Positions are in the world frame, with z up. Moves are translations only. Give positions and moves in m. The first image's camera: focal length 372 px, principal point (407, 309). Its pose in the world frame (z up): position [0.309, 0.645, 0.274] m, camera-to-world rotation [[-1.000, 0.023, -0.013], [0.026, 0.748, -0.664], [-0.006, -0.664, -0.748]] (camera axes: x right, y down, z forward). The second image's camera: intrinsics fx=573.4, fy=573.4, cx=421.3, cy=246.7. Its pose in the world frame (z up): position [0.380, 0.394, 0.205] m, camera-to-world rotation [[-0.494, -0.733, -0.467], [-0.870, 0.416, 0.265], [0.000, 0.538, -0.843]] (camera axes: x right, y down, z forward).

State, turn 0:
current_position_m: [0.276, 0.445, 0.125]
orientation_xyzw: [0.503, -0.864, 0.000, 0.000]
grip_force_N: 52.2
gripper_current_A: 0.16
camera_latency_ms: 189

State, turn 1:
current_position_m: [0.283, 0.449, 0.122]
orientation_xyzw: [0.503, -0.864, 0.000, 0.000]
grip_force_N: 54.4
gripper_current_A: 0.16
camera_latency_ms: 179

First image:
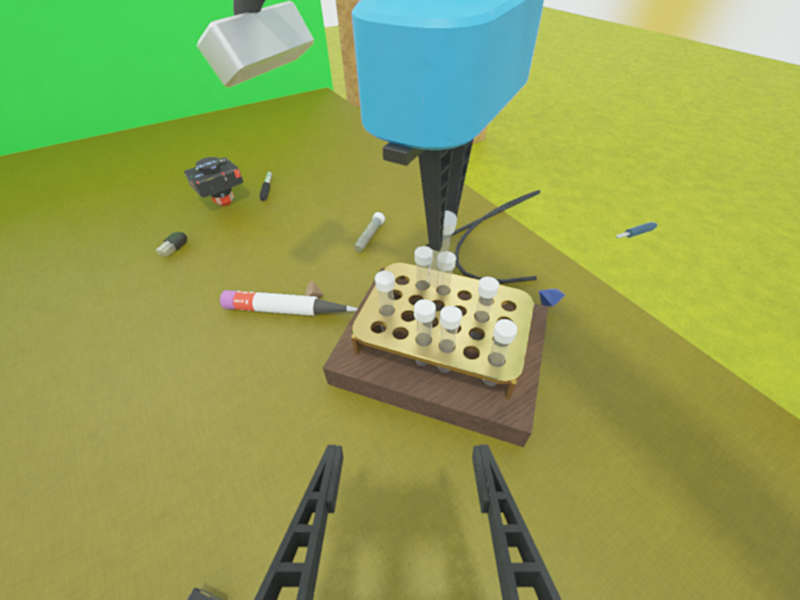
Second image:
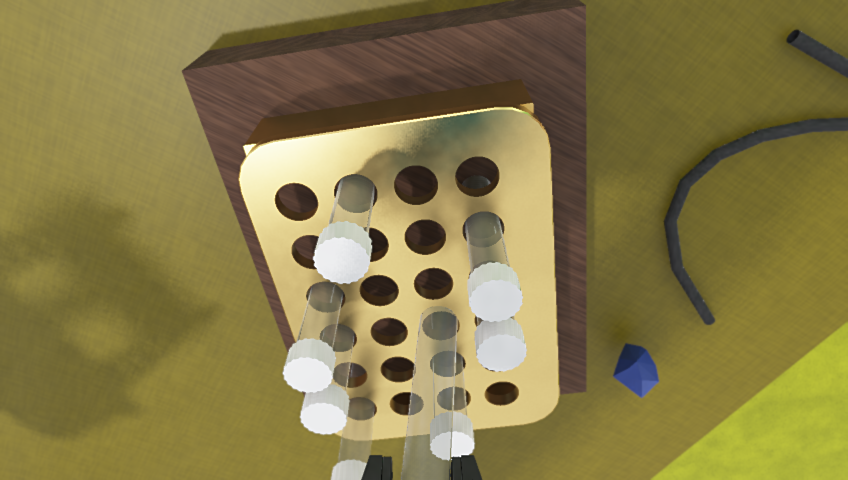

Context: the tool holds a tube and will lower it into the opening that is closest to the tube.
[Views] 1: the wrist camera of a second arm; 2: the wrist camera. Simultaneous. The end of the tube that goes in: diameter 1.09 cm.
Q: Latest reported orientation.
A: [0.503, -0.864, 0.000, 0.000]
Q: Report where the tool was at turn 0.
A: [0.276, 0.445, 0.125]
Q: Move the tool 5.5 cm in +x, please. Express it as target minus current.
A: [0.055, 0.000, 0.000]
